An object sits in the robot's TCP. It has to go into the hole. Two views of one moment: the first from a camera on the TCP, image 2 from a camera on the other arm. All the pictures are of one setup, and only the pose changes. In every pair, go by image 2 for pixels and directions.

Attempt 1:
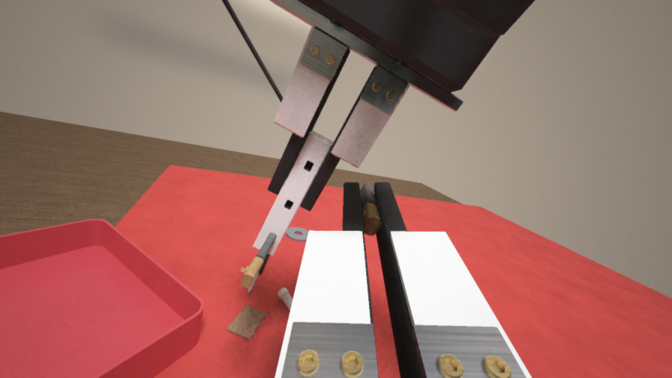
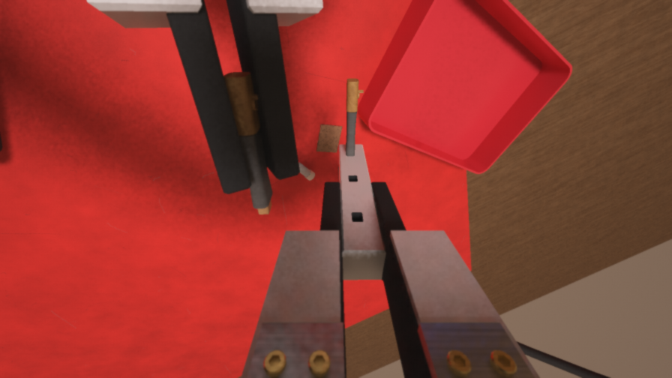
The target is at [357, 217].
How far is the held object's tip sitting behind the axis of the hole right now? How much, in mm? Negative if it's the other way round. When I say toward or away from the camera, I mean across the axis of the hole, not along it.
-1.7
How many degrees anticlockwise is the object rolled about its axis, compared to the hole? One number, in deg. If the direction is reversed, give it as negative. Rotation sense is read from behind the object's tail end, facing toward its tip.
0.9
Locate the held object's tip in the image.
[265, 209]
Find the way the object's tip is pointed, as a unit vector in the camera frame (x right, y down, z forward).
[0.00, 0.83, 0.56]

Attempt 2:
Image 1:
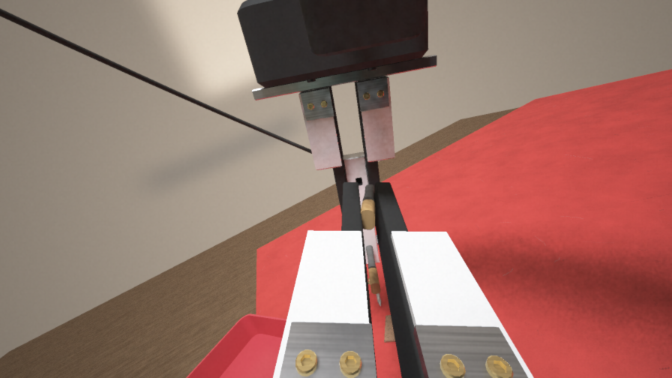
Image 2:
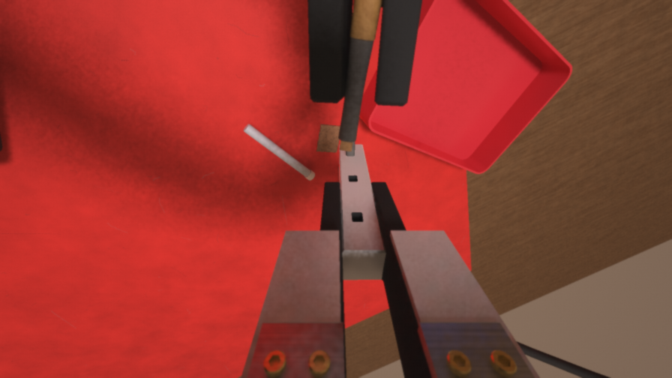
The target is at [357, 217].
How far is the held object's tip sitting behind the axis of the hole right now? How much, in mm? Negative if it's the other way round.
-3.8
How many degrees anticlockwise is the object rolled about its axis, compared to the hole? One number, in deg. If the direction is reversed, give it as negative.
-5.6
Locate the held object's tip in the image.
[345, 146]
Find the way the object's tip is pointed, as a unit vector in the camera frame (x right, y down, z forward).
[-0.10, 0.76, 0.64]

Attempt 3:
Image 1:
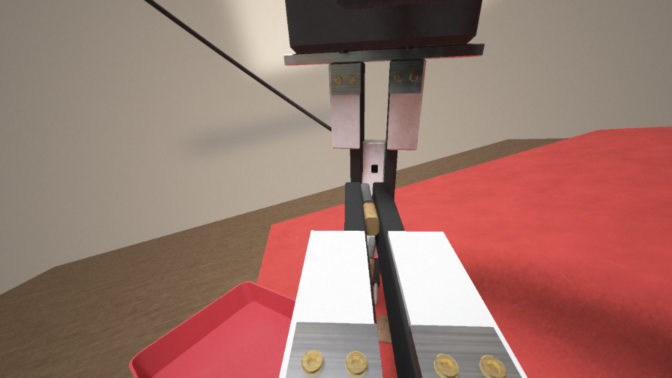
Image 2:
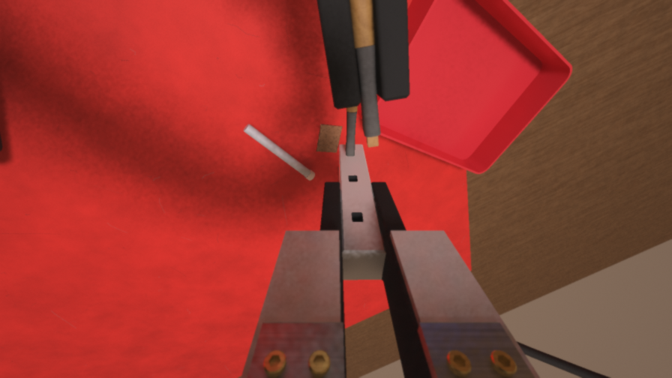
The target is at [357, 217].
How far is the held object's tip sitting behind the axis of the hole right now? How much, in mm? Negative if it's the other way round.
5.1
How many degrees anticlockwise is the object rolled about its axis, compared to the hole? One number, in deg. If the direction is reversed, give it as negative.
0.0
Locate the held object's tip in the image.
[372, 143]
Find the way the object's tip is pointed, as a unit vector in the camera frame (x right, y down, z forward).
[0.16, 0.82, 0.55]

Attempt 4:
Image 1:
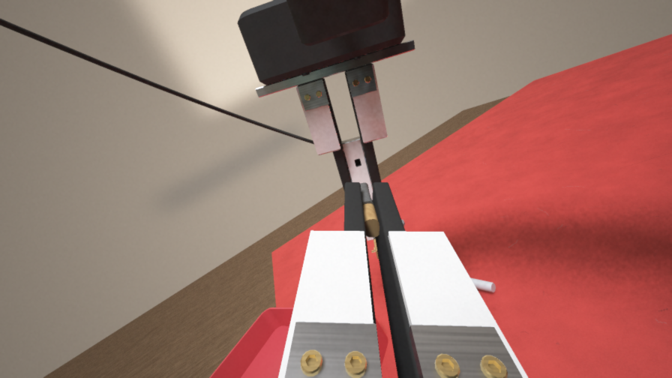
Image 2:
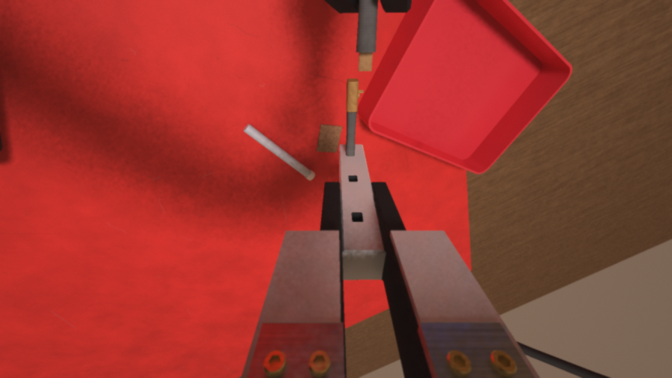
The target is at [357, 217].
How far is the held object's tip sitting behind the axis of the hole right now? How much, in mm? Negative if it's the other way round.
3.7
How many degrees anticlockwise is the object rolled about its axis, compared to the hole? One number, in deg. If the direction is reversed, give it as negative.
-6.5
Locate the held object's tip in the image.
[364, 70]
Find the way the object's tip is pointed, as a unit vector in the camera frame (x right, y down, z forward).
[0.00, 0.85, 0.53]

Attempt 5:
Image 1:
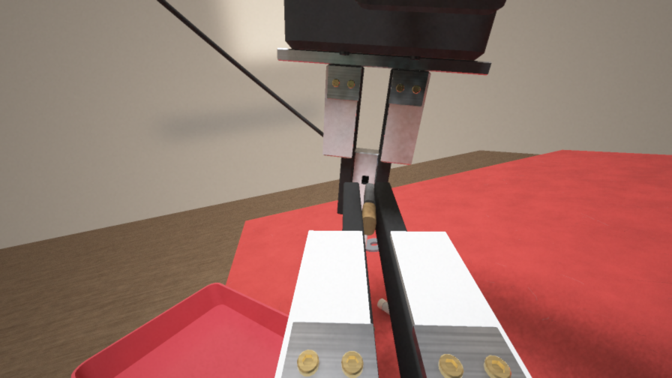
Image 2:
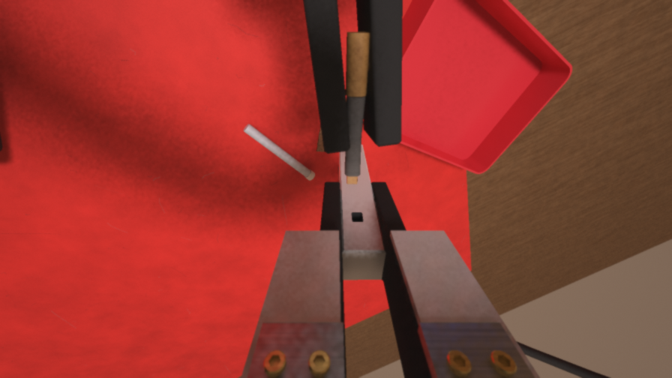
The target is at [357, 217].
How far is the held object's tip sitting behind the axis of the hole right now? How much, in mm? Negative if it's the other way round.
-0.4
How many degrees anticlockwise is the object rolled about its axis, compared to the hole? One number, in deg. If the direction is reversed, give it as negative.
-2.0
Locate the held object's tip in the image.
[351, 180]
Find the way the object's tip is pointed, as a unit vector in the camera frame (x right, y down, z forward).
[0.00, 0.83, 0.56]
